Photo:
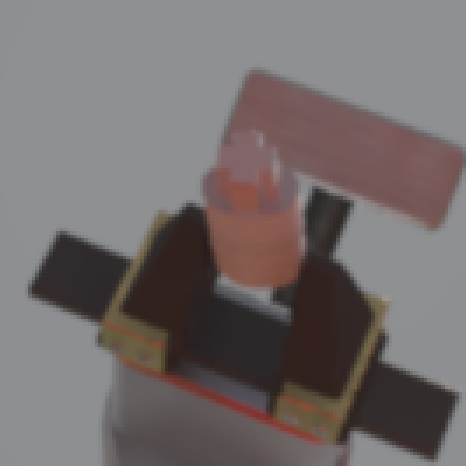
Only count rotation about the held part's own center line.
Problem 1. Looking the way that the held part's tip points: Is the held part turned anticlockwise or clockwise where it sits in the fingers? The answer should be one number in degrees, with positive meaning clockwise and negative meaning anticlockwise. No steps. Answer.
19
